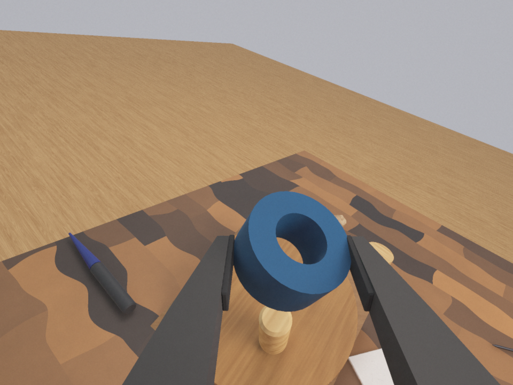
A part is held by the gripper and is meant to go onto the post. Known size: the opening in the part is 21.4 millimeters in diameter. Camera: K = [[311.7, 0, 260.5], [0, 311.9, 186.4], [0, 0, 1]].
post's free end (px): (275, 318)
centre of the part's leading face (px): (280, 260)
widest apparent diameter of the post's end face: 28 px
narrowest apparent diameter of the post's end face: 27 px
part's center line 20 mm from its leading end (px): (301, 237)
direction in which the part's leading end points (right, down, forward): [-0.35, 0.59, 0.73]
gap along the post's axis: 77.3 mm
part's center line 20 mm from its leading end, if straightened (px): (283, 234)
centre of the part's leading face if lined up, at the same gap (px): (283, 257)
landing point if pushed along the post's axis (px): (273, 320)
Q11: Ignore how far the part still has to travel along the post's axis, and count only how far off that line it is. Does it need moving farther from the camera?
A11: Yes.
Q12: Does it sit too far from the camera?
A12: No.
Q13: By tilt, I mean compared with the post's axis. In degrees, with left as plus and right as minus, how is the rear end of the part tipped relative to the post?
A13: -20°
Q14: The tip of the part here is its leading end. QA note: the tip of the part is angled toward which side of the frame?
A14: Left
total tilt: 21 degrees
